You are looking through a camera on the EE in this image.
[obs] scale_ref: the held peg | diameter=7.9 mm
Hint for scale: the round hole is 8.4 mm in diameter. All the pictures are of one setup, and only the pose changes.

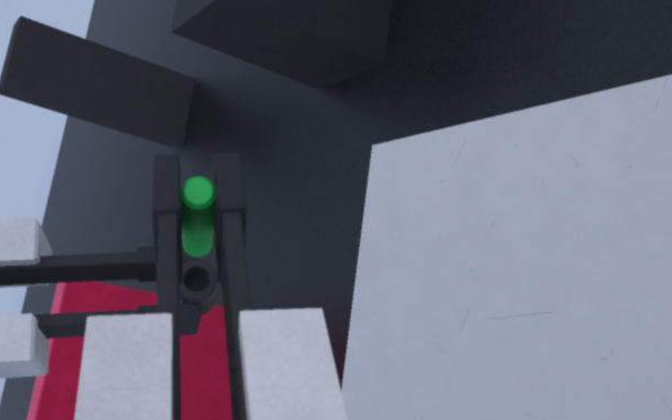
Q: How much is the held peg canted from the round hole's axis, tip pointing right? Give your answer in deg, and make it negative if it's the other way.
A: 0
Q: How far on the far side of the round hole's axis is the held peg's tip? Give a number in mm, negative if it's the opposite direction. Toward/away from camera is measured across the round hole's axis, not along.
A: 0.0
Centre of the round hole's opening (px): (196, 279)

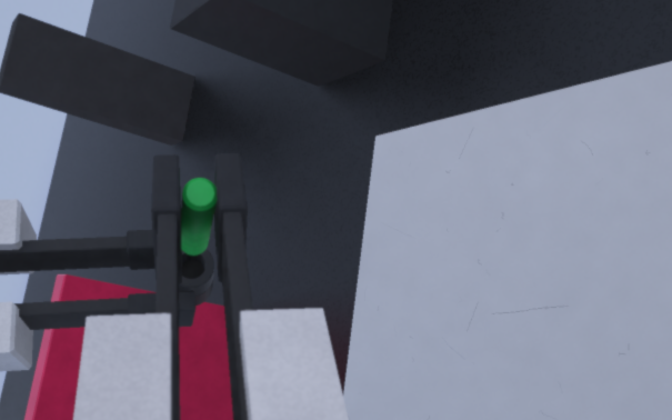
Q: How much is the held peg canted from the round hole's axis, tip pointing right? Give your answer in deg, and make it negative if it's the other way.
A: -2
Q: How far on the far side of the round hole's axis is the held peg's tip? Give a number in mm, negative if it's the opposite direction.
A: 1.3
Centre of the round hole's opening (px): (191, 265)

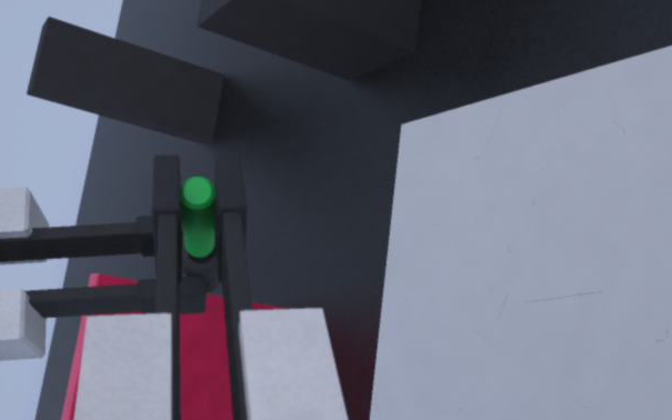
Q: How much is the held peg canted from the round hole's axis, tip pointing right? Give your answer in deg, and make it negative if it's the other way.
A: -2
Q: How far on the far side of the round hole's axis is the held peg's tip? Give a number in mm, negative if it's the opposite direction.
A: -2.5
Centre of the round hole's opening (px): (201, 249)
